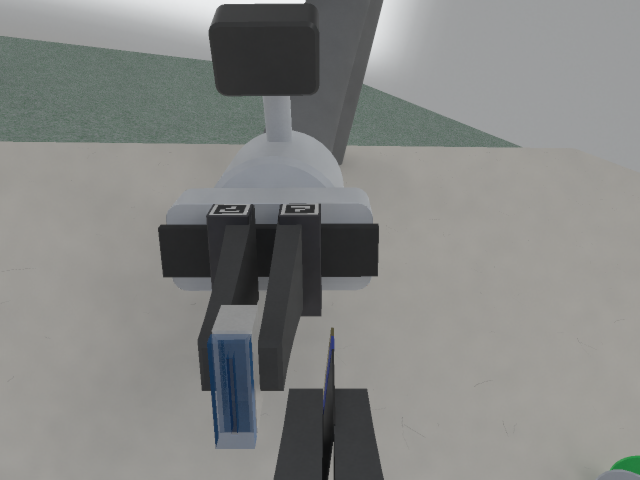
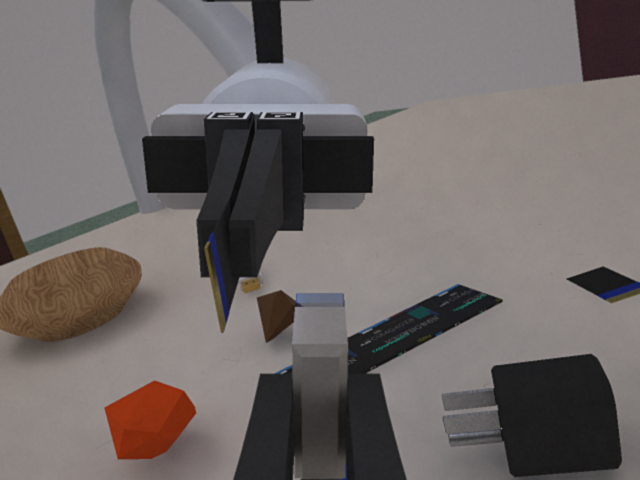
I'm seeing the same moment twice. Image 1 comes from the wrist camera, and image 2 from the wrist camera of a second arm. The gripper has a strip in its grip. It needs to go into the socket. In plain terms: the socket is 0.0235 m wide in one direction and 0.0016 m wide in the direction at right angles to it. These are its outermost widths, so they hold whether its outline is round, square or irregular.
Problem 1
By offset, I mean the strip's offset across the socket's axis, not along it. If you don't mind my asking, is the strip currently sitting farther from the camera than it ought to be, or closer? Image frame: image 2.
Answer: closer

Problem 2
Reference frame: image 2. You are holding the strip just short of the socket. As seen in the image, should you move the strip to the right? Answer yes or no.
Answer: Yes

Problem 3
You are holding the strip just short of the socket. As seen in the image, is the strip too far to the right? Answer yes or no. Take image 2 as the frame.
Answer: No
